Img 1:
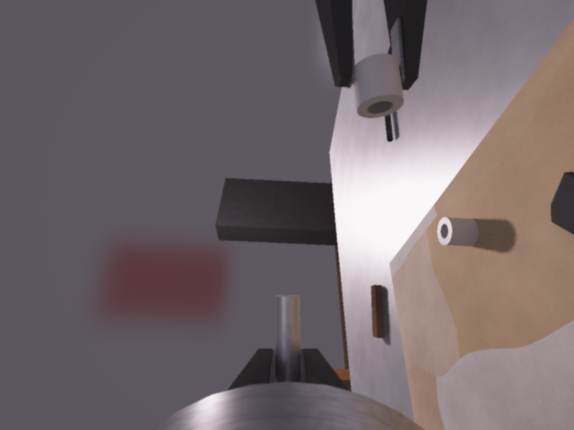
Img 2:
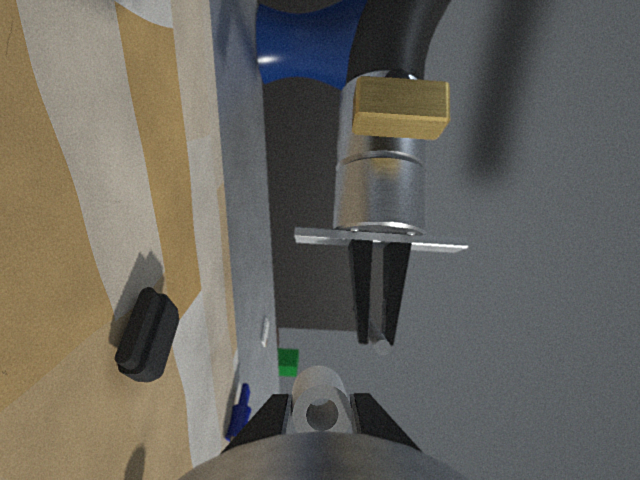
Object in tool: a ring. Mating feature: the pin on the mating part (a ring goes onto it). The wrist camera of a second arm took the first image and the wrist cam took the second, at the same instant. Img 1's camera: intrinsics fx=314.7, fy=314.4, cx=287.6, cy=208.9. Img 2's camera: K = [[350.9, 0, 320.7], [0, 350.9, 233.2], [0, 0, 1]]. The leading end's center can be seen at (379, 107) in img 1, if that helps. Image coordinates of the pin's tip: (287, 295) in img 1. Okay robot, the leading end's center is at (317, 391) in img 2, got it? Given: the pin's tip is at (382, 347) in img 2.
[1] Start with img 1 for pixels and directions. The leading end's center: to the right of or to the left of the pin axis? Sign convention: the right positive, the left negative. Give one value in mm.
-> 36.2
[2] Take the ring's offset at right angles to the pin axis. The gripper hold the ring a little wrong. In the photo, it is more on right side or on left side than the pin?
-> Right side
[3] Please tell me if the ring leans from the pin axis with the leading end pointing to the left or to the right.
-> right
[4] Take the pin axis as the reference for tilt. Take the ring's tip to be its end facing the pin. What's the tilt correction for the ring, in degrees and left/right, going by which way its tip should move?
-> 4° left
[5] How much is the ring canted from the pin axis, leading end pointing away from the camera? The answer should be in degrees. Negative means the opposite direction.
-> 2
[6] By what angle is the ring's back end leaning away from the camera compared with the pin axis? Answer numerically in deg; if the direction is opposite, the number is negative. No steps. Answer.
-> -2
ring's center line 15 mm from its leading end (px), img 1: (374, 72)
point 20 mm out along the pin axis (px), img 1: (286, 239)
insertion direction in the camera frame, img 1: [0.01, 0.98, -0.20]
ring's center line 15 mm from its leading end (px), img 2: (321, 412)
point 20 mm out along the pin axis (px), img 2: (390, 360)
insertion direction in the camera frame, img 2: [-0.02, 0.02, 1.00]
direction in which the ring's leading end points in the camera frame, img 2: [-0.09, 0.03, 1.00]
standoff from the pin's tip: 69.5 mm
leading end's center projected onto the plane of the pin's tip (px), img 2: (317, 335)
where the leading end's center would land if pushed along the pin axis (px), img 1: (393, 295)
